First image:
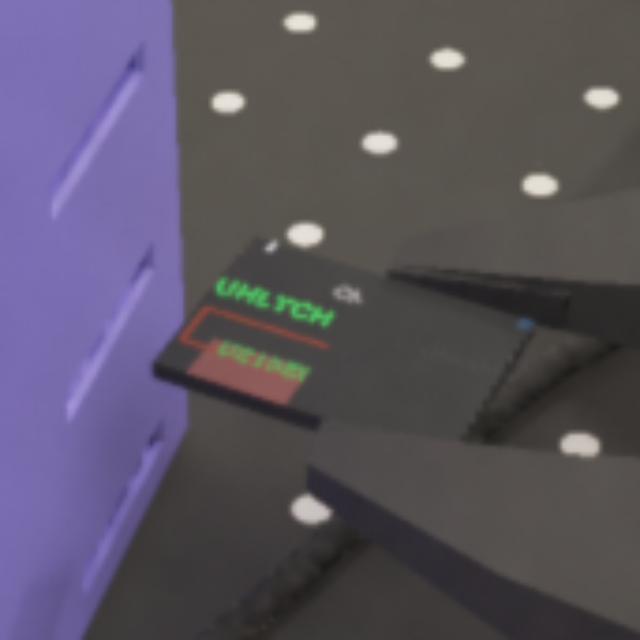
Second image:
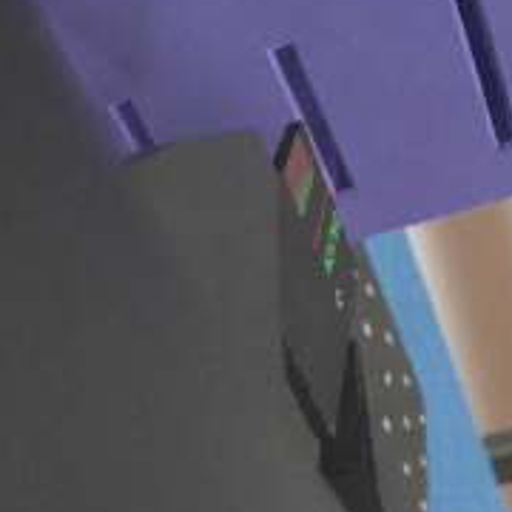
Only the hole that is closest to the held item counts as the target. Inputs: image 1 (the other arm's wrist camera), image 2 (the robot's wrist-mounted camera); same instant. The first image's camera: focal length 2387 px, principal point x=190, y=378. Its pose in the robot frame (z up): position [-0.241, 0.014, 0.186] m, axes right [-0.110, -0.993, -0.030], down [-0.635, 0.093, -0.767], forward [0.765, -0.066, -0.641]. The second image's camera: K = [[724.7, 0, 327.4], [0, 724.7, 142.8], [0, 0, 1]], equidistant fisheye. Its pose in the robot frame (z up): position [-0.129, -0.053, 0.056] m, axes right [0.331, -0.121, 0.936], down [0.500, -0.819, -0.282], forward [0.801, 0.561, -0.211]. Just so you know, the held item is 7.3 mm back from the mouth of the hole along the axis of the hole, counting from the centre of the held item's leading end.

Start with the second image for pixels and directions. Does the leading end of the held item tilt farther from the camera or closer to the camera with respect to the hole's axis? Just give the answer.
farther

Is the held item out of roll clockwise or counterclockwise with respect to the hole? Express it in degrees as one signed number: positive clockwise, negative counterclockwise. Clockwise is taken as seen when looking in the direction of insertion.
+1

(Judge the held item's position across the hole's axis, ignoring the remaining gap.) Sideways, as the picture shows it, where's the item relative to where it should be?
Too far right

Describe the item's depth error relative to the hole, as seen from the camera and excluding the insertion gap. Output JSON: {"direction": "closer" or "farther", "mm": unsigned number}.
{"direction": "farther", "mm": 7}

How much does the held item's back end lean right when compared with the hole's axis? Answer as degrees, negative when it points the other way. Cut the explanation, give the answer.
-5

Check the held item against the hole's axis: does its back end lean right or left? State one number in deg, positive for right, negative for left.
-5

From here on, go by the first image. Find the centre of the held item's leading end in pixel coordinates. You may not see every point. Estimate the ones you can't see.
x=203, y=304

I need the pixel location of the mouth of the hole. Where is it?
x=112, y=328

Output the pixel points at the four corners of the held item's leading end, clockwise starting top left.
x=252, y=235, x=252, y=251, x=151, y=377, x=151, y=361

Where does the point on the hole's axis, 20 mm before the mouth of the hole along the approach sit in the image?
x=300, y=363

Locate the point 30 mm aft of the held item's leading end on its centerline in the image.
x=474, y=390

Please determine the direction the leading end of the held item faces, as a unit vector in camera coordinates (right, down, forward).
[-0.90, -0.30, 0.33]

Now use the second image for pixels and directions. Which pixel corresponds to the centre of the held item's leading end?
x=325, y=199

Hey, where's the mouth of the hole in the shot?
x=313, y=124

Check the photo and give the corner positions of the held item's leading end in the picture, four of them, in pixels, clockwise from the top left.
x=287, y=122, x=302, y=118, x=359, y=268, x=345, y=271

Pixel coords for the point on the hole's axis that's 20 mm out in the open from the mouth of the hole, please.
x=306, y=214

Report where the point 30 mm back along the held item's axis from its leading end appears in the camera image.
x=289, y=348

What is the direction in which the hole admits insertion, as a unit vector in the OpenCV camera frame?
[0.03, -0.54, 0.84]

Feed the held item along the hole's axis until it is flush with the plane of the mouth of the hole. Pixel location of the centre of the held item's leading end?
x=326, y=168

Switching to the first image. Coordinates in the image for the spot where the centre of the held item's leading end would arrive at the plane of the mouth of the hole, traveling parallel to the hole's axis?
x=137, y=292

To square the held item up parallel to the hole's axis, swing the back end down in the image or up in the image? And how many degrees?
up, 7°

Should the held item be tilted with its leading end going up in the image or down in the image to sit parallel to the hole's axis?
down
